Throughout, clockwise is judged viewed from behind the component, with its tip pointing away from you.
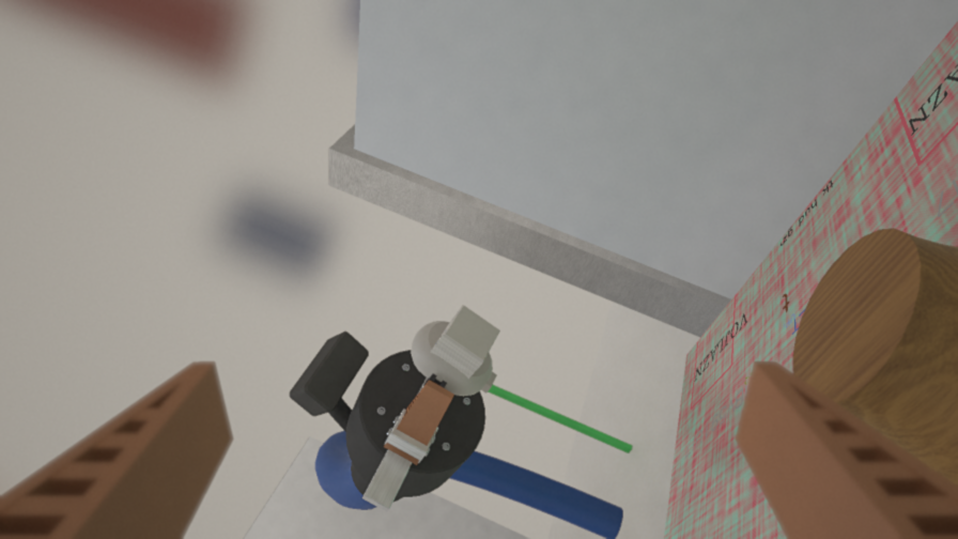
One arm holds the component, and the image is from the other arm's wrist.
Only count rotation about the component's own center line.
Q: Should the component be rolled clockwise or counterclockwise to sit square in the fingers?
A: clockwise
